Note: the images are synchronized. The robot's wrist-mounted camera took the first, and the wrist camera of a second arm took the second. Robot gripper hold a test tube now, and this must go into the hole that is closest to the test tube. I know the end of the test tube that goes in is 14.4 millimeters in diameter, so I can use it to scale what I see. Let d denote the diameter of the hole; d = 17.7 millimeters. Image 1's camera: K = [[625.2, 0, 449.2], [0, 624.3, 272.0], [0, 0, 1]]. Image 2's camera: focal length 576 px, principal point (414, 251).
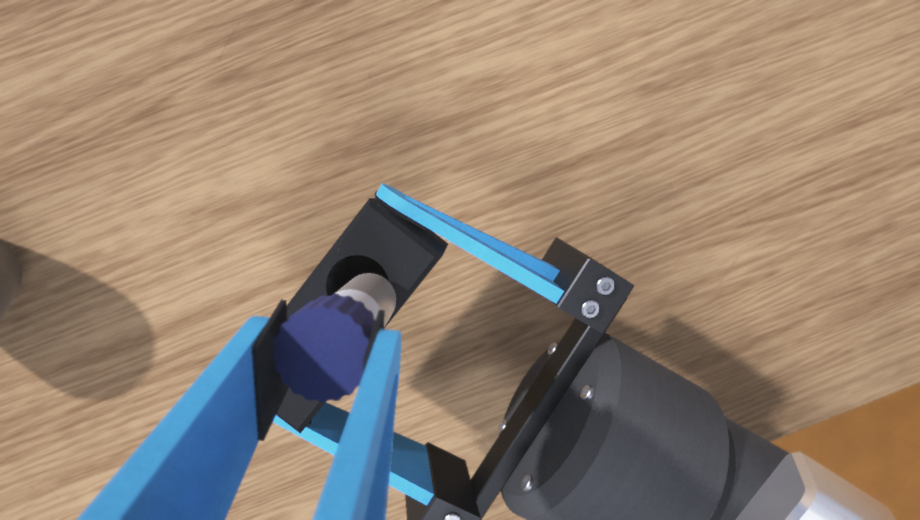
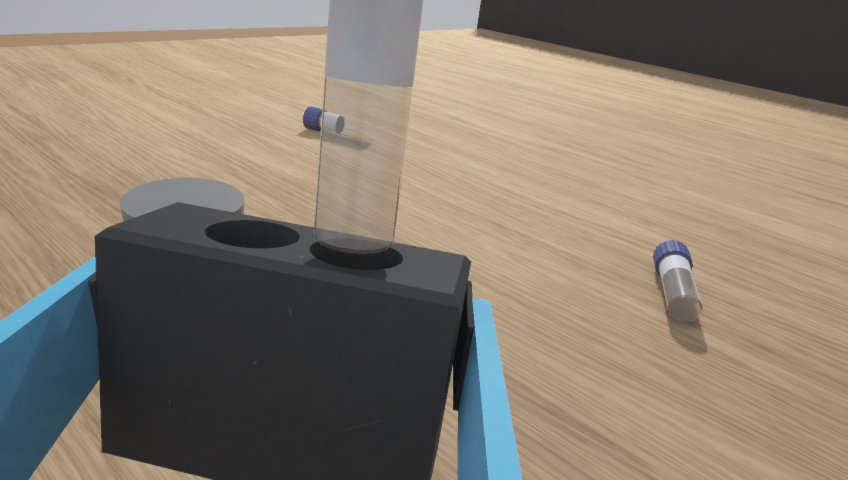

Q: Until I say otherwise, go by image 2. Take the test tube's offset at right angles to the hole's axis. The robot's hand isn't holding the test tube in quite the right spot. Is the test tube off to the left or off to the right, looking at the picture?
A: It's off to the left.
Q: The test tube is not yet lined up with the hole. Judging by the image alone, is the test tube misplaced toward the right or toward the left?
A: Toward the left
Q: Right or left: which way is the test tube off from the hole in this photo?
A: It's off to the left.
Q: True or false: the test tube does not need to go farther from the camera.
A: False
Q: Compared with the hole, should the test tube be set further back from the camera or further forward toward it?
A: Further back
